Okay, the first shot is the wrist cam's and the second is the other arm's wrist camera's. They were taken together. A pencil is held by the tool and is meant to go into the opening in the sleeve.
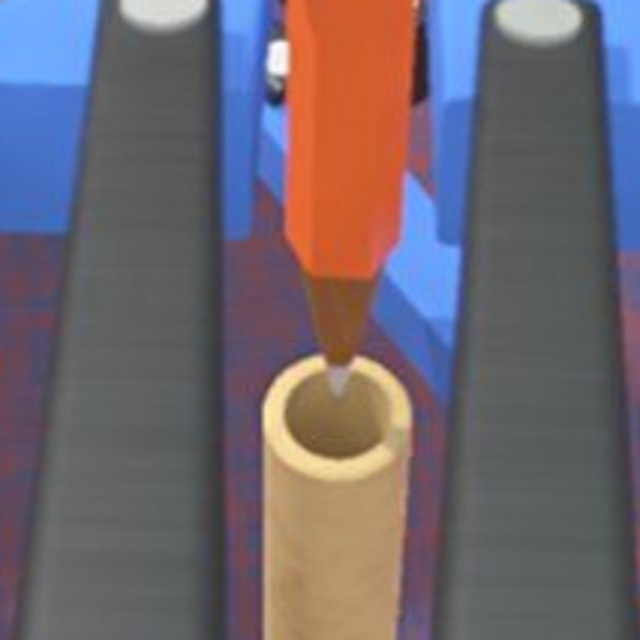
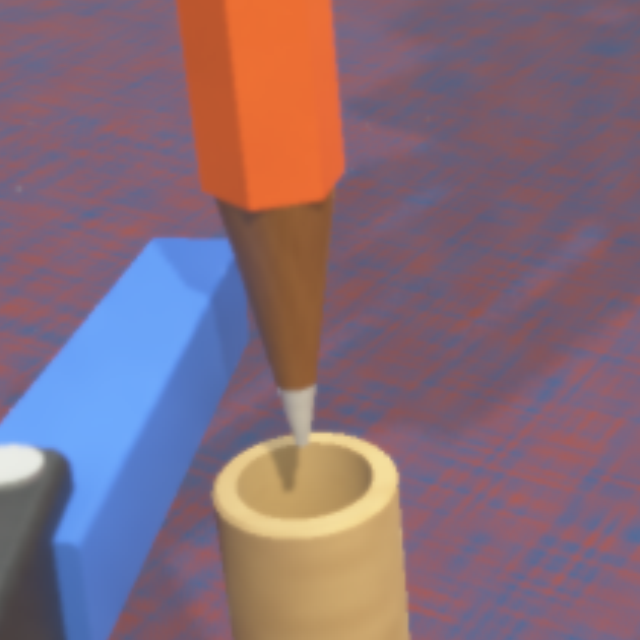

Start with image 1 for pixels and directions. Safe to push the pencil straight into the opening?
Yes. It's lined up and straight, so guide it straight in.
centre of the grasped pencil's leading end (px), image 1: x=337, y=391
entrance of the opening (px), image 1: x=338, y=412
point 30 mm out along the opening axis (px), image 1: x=345, y=211
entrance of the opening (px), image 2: x=305, y=479
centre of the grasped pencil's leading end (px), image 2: x=302, y=442
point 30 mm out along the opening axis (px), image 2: x=268, y=136
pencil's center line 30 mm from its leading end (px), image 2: x=264, y=88
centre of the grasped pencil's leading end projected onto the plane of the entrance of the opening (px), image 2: x=306, y=479
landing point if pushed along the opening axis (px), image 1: x=337, y=413
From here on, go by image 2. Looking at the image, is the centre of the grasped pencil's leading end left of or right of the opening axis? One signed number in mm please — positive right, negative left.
0.1
